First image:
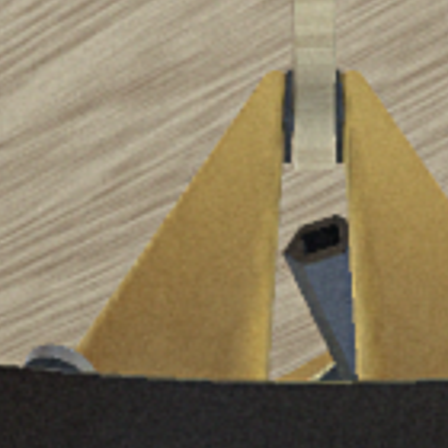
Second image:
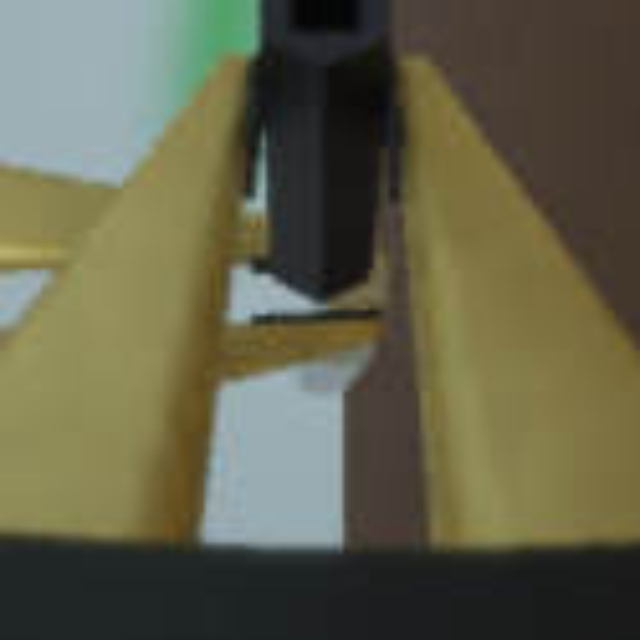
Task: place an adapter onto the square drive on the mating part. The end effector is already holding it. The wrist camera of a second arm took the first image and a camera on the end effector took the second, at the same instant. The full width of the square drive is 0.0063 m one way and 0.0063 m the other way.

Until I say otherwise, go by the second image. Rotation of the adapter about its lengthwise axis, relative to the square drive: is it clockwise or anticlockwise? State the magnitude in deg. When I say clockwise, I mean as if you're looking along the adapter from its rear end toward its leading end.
anticlockwise, 1.4°
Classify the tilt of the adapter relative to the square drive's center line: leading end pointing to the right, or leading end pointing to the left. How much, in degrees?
right, 1.3°
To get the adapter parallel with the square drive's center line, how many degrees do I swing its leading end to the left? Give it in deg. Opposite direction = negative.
1.3
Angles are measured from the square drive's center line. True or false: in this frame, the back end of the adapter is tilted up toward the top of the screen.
True
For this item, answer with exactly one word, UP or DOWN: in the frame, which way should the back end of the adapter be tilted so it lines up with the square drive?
DOWN
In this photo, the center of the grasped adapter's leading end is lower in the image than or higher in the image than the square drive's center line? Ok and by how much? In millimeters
higher, 0.8 mm
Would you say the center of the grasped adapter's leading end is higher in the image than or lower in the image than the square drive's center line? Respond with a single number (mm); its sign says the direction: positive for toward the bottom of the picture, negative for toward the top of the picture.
-0.8
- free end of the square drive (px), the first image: (313, 160)
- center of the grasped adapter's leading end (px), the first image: (320, 238)
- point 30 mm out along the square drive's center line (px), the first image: (313, 294)
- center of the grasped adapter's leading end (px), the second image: (321, 256)
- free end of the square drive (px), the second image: (366, 276)
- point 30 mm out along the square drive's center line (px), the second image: (384, 237)
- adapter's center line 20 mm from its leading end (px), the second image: (322, 172)
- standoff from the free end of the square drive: 12.0 mm
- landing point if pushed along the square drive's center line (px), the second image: (318, 270)
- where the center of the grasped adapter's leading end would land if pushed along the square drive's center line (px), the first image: (321, 179)
